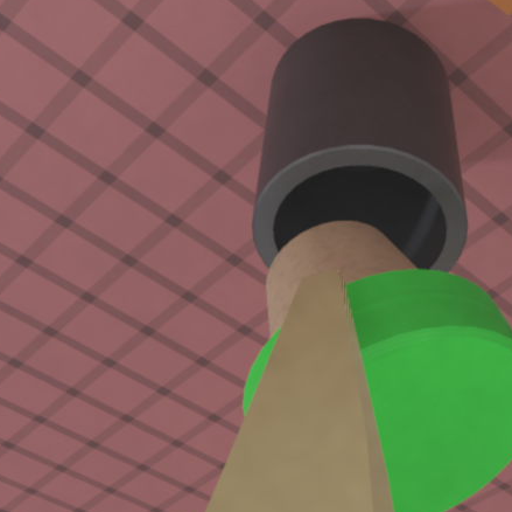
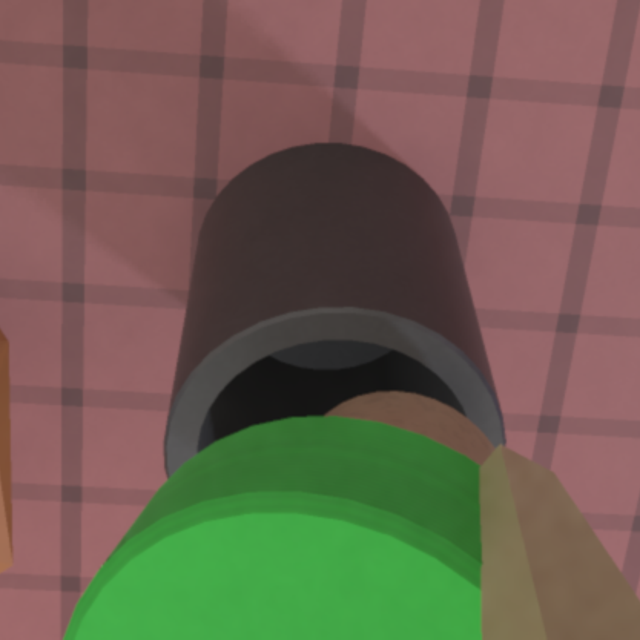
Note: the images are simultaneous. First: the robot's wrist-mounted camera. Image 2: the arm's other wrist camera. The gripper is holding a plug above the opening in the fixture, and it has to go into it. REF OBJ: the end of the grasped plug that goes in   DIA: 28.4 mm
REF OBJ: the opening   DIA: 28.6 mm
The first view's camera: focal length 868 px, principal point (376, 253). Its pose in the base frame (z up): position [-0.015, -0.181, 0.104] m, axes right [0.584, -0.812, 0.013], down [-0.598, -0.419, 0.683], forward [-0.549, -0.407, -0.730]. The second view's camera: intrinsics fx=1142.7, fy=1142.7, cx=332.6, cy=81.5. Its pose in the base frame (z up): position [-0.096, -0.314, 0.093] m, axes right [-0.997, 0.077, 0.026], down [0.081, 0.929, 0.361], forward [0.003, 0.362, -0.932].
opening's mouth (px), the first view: (360, 234)
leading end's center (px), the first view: (331, 276)
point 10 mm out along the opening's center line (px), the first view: (360, 277)
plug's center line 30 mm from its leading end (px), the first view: (393, 409)
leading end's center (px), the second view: (401, 495)
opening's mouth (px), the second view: (335, 457)
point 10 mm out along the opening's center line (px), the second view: (338, 526)
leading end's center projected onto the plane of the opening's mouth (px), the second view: (397, 461)
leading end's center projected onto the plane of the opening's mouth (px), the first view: (332, 254)

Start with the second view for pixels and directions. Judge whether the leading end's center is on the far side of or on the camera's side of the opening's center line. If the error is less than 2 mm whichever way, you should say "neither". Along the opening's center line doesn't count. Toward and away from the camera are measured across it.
neither

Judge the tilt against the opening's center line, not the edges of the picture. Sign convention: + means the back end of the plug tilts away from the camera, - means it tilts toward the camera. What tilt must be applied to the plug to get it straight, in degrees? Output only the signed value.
+13

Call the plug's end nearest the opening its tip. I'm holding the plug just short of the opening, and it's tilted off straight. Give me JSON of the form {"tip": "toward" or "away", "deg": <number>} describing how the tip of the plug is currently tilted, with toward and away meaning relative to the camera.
{"tip": "away", "deg": 13}

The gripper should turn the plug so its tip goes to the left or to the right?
So the tip goes to the left.

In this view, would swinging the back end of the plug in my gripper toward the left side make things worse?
Yes

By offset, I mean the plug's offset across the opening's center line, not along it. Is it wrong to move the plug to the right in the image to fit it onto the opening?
Yes

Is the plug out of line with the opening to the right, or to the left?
right

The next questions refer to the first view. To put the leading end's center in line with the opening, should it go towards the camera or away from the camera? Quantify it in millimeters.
towards, 4.7 mm

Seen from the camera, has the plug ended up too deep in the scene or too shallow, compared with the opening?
Too deep
